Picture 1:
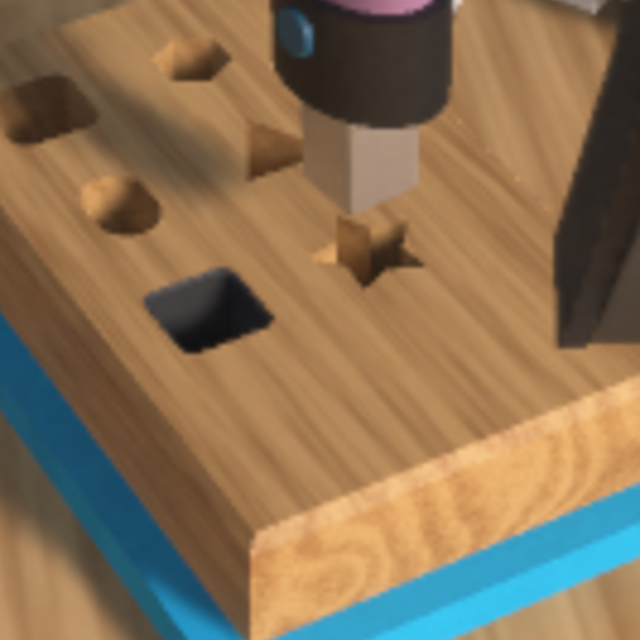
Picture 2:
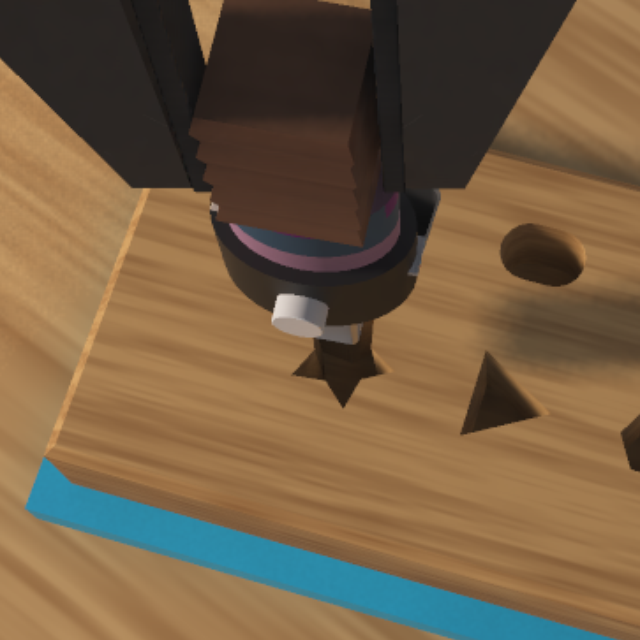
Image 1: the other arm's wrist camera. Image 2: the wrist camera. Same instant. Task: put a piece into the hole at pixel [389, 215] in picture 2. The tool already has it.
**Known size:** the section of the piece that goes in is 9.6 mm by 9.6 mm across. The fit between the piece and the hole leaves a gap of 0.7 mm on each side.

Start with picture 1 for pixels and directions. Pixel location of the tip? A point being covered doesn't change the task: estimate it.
(360, 181)
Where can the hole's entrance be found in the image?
(207, 310)
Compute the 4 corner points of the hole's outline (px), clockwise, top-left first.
(142, 298), (226, 267), (274, 322), (188, 354)
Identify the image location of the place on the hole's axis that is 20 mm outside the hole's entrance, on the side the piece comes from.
(204, 165)
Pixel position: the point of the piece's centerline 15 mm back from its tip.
(360, 63)
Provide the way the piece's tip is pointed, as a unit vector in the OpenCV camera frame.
[0.05, 0.64, 0.77]
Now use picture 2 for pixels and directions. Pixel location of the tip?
(328, 304)
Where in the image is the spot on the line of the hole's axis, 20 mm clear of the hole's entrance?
(378, 148)
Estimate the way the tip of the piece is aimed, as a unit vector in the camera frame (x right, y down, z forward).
[0.00, 0.27, 0.96]
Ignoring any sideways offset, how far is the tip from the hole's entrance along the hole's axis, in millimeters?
11.8 mm
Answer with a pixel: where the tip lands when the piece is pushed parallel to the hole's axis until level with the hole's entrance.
(337, 336)
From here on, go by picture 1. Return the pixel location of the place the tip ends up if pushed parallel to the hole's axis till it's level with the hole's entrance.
(356, 264)
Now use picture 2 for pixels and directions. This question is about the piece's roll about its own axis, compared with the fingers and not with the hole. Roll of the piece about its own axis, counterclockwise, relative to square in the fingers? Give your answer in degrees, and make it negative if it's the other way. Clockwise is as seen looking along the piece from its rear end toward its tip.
-11
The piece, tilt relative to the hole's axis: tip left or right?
Left
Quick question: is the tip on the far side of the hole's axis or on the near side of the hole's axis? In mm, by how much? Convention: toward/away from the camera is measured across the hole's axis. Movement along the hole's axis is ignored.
15.5 mm to the near side
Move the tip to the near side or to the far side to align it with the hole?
Far side
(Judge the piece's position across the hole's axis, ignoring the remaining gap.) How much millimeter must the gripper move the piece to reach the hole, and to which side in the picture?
10.4 mm to the right
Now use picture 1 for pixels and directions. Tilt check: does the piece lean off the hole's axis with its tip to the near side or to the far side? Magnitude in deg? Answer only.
1 deg to the near side
